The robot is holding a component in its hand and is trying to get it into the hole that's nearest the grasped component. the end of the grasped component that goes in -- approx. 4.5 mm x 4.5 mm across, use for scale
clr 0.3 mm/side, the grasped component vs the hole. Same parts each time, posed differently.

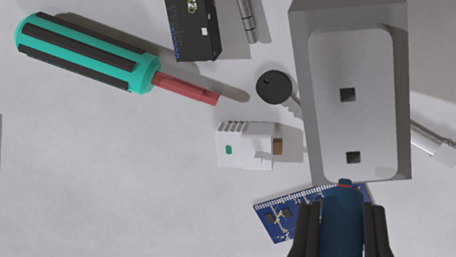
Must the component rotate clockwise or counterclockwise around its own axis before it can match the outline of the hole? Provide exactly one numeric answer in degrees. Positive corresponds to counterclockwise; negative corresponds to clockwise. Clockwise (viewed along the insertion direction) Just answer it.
+11

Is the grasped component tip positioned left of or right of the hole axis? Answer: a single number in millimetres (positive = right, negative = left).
-3.2

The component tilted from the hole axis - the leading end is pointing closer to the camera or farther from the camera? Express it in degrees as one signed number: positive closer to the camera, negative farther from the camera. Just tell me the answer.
+3

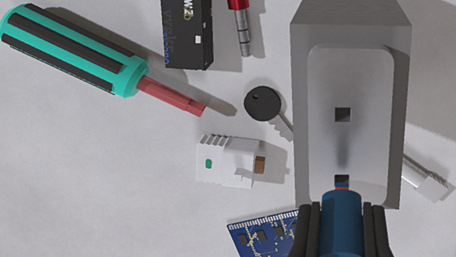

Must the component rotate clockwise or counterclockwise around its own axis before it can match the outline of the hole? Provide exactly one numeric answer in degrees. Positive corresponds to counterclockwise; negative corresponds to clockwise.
0

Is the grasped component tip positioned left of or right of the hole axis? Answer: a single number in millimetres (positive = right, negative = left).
0.0

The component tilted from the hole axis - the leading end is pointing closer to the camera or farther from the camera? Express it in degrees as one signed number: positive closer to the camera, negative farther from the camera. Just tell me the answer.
0

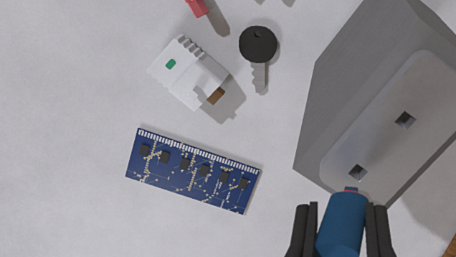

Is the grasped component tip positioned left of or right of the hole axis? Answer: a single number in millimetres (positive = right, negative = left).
-2.4

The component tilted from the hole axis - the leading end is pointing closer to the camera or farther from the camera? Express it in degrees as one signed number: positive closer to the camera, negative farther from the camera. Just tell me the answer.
-7

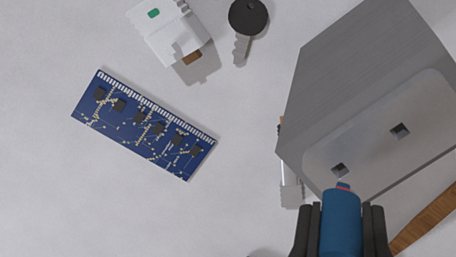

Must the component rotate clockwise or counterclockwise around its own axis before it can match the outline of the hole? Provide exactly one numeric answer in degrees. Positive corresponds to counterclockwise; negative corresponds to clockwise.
-36

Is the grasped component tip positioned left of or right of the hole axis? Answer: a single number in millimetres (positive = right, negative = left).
+0.4

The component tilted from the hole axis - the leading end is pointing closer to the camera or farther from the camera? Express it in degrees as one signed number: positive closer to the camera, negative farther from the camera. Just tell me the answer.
-1

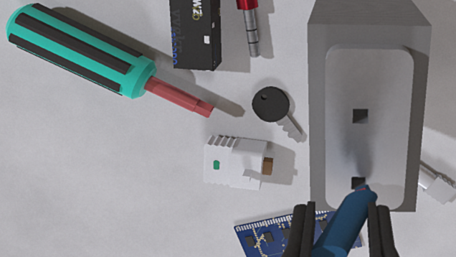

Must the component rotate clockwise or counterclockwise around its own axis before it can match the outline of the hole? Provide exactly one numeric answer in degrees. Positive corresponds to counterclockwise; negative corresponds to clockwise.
-30

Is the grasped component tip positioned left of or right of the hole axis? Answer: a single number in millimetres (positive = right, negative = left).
+2.5

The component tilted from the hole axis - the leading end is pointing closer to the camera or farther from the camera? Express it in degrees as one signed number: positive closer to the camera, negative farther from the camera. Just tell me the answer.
-3

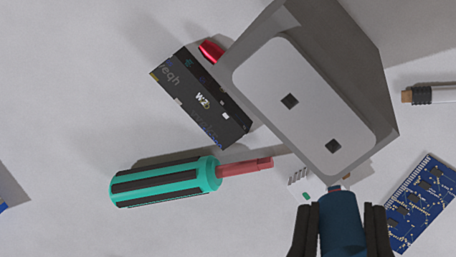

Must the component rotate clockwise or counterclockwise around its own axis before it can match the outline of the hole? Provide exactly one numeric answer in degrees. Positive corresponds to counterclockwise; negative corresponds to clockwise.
+30

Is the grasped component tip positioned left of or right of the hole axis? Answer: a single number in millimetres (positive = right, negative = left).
+1.3

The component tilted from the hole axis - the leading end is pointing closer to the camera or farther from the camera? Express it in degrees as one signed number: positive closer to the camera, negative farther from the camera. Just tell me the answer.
-5

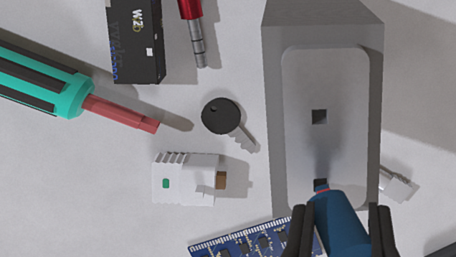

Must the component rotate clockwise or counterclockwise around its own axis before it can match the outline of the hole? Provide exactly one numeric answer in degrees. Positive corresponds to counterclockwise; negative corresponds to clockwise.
-7

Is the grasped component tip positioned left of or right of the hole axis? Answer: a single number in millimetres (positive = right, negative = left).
-0.2

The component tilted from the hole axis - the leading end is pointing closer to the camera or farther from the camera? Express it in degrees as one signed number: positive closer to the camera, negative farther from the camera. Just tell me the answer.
-1

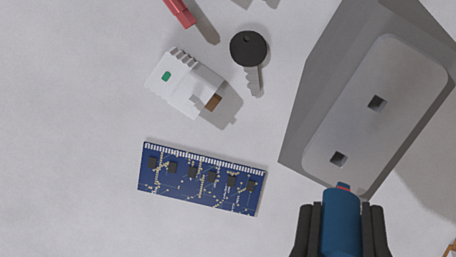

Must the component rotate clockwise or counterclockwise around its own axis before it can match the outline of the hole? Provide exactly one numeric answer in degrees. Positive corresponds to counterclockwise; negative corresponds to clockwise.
-10

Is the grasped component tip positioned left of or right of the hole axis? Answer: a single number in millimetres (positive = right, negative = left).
+1.2

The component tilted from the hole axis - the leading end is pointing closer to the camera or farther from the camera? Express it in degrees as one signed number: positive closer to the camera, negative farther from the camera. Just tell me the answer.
0
